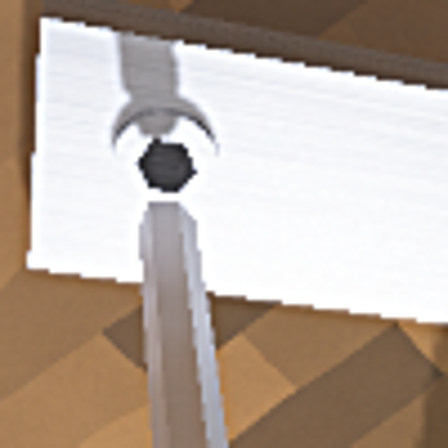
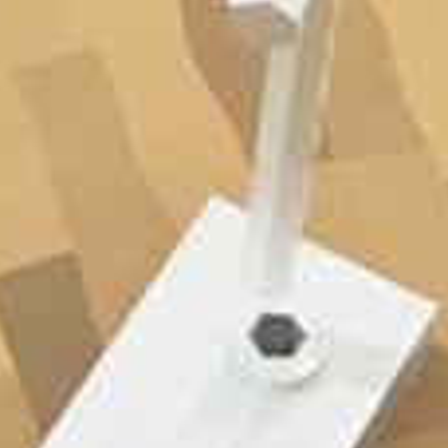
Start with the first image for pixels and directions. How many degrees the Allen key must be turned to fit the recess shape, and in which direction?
14.1° clockwise
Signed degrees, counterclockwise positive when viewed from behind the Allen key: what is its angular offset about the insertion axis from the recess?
+14.1
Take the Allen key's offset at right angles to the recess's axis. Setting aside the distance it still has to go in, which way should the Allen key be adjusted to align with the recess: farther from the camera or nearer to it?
Nearer
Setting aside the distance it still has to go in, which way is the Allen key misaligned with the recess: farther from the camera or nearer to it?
Farther
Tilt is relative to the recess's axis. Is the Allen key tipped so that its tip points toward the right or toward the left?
Its tip points toward the left.
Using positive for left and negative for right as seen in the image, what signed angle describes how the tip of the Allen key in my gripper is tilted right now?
1.7°
